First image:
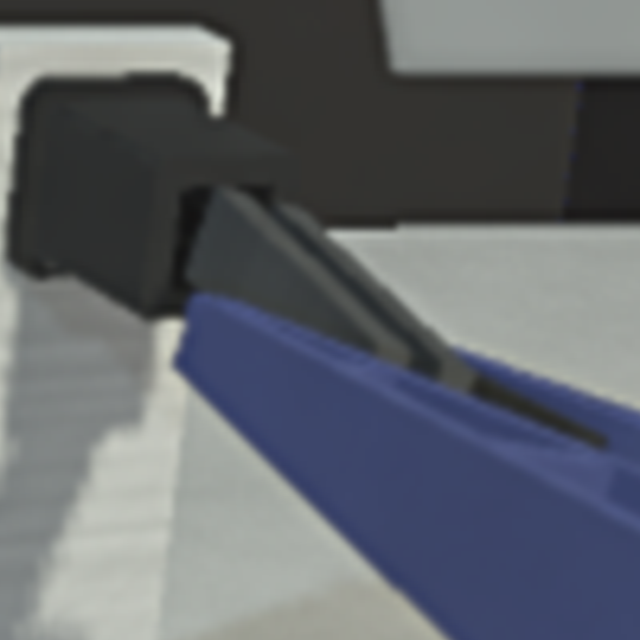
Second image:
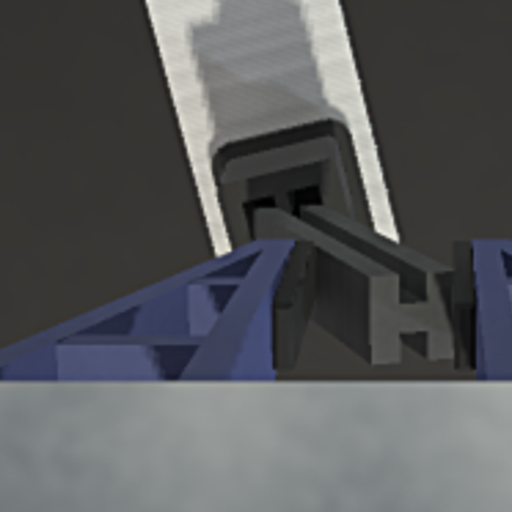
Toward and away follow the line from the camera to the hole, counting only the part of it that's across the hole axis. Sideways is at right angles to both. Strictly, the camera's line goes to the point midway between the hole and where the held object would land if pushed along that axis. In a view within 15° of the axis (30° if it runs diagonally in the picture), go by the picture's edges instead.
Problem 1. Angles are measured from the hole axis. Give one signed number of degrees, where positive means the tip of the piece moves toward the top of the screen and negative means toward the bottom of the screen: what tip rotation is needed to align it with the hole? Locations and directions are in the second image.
2.5
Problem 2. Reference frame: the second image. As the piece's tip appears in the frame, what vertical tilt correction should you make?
Tip tilted up
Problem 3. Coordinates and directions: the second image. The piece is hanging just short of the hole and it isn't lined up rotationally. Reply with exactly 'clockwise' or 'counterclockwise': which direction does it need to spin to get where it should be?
counterclockwise
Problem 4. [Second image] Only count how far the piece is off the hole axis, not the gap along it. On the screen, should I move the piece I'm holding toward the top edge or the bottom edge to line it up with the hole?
top
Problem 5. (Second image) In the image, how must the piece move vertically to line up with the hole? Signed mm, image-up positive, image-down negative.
+0.6 mm
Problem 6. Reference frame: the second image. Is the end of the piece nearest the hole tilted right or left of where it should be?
left
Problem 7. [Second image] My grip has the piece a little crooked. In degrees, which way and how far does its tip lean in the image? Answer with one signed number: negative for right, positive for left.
15.5°
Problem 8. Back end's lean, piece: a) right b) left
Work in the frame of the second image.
a
